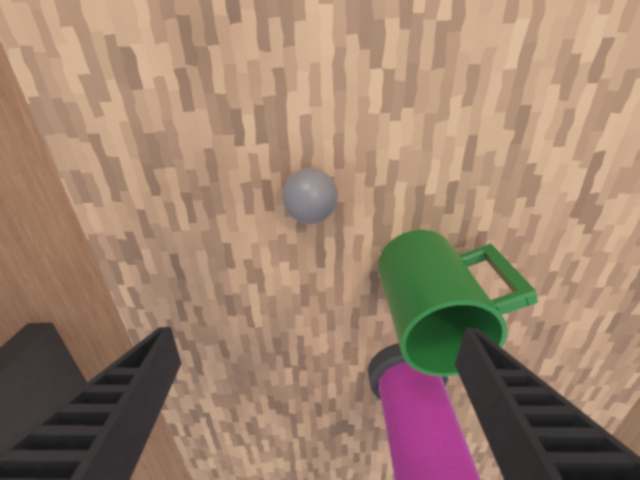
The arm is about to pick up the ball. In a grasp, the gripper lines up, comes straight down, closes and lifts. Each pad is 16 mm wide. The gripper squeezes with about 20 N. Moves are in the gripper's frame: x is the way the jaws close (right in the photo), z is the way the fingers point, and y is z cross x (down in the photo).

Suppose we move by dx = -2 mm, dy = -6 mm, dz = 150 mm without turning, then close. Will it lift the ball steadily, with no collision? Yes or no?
No
